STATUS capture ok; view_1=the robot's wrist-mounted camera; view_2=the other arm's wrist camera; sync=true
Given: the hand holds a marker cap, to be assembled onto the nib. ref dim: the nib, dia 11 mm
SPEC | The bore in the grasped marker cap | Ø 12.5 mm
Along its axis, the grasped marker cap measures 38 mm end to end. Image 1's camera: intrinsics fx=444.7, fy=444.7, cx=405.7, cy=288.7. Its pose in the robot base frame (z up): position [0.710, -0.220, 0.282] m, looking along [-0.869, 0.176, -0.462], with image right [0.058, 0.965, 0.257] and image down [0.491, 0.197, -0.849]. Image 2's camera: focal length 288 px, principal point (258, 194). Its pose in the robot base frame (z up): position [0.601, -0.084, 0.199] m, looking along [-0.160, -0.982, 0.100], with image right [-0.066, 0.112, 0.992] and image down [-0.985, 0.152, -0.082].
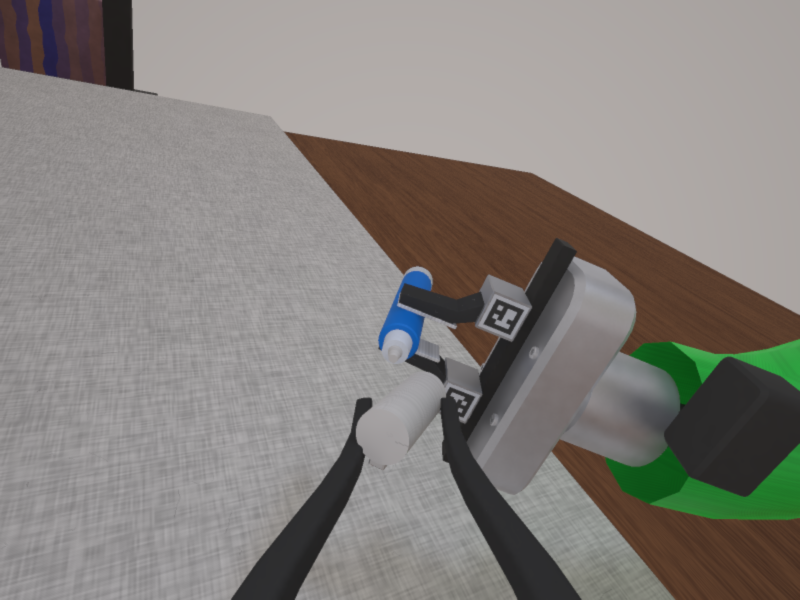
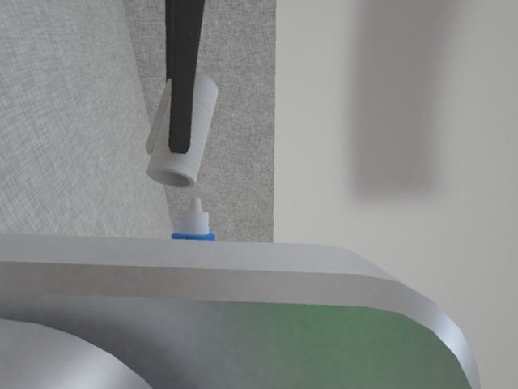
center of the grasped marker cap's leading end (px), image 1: (424, 393)
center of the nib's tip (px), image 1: (393, 358)
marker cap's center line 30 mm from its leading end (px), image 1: (392, 426)
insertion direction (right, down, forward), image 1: [0.12, -0.33, 0.94]
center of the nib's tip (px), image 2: (195, 198)
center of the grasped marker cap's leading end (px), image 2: (170, 179)
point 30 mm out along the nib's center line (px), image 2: (199, 119)
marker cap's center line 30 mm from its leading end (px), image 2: (192, 104)
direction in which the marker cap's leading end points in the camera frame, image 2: [-0.15, 0.92, -0.36]
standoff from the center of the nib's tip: 0.51 cm
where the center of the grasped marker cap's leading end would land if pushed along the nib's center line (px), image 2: (170, 194)
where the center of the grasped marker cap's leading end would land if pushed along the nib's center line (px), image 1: (425, 385)
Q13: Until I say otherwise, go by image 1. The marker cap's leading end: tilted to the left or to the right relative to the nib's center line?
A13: right
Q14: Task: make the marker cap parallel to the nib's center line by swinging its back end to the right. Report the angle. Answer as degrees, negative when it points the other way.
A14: +16
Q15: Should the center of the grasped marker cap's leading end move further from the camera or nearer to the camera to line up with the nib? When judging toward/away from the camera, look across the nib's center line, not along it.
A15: nearer
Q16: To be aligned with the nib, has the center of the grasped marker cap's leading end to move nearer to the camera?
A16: yes
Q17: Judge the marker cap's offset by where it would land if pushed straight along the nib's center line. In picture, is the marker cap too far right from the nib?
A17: Yes
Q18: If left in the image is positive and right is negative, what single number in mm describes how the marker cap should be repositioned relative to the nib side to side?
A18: +13.6 mm
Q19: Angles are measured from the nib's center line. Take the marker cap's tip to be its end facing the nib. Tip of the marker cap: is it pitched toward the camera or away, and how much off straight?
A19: Away, 10°
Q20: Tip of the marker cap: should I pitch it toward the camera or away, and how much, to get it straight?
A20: Toward, 10°
